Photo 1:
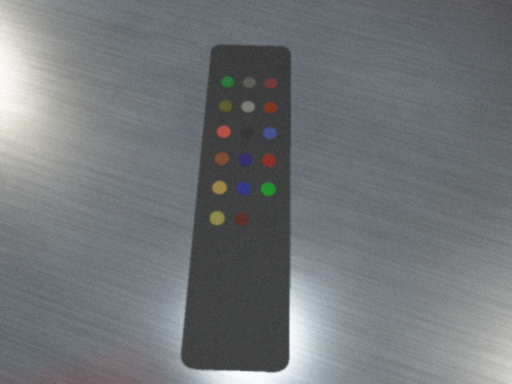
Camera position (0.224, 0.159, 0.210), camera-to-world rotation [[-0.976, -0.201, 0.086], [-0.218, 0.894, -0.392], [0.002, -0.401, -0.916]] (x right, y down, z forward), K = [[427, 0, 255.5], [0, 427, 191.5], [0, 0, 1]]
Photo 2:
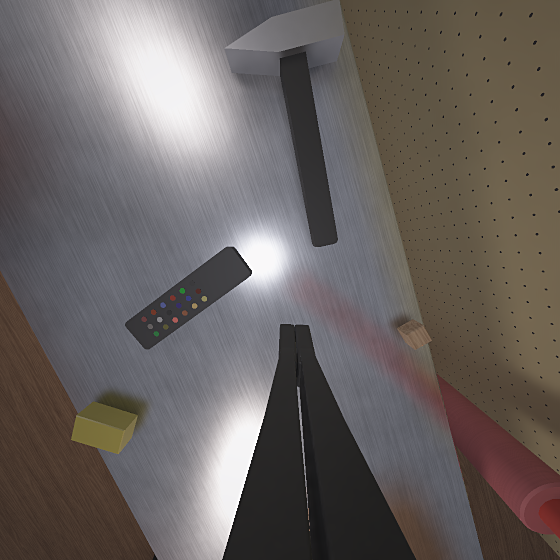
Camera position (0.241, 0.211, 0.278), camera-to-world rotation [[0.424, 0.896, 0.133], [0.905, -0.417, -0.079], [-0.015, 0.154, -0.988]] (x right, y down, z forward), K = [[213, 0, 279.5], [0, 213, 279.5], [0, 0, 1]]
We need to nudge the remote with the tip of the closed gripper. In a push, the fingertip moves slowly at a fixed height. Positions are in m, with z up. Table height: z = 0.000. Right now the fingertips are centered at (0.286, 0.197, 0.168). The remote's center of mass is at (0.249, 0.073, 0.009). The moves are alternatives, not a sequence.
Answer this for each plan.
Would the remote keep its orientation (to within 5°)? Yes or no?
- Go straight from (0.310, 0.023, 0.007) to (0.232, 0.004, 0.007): No
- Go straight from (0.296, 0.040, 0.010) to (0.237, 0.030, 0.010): No
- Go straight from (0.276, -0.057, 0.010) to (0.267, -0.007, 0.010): Yes
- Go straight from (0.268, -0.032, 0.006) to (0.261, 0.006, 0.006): Yes
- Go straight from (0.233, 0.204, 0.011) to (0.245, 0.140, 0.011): Yes
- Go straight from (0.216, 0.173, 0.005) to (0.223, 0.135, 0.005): Yes
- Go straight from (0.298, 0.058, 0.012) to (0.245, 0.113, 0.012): No
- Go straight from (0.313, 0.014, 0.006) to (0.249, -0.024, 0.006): No
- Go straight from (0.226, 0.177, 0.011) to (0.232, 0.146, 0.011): Yes
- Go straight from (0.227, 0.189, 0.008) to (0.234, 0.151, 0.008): Yes
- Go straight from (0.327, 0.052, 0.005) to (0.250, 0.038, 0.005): No
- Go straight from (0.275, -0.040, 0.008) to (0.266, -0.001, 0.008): Yes
